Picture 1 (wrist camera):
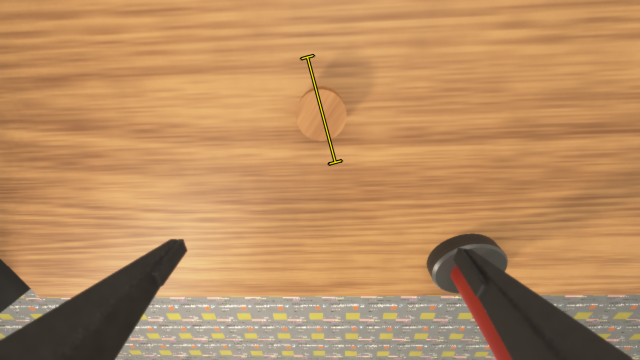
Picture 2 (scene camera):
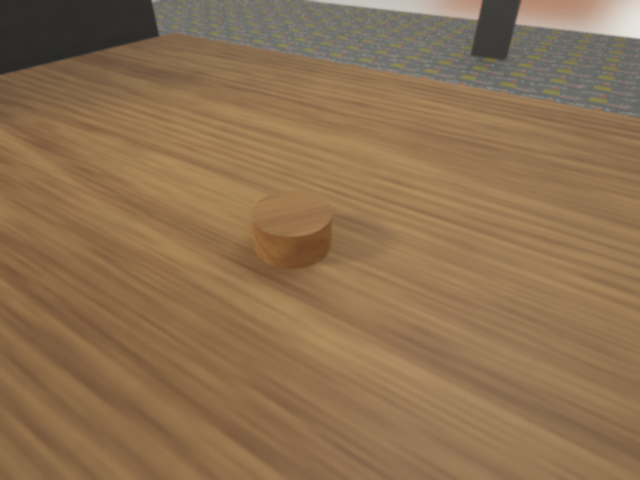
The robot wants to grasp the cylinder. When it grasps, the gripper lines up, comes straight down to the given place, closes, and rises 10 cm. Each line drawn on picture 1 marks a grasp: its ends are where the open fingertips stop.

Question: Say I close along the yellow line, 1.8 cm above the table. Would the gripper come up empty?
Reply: No.
